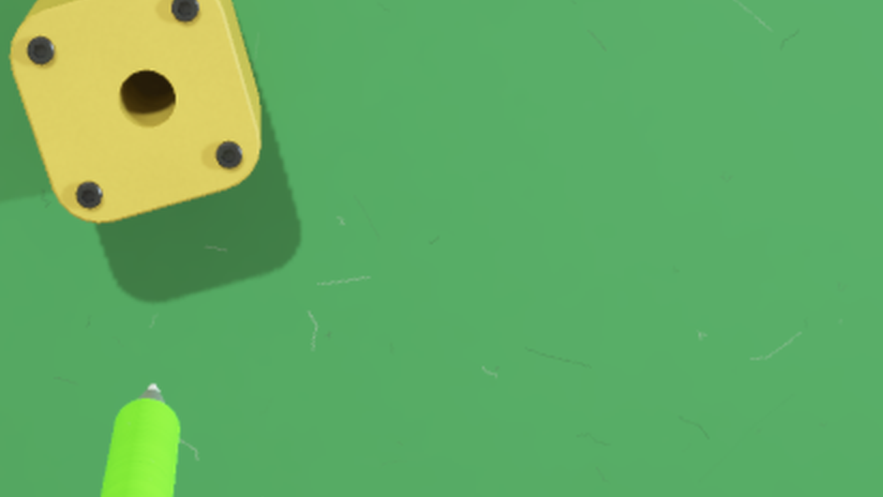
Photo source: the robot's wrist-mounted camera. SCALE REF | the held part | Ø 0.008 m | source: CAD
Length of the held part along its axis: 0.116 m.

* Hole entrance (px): (147, 99)
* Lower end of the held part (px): (153, 387)
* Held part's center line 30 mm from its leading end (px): (139, 480)
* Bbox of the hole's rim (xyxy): [118, 70, 175, 127]
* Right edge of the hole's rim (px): (175, 99)
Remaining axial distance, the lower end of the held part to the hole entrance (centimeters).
Can't tell exactly from nearly end-on: about 4.1 to 7.1 cm. A look from the side would help.
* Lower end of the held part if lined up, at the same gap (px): (118, 208)
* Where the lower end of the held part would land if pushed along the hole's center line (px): (174, 246)
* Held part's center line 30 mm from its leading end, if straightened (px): (139, 480)
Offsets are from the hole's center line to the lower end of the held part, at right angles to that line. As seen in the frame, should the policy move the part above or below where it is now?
Above
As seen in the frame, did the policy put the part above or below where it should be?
Below
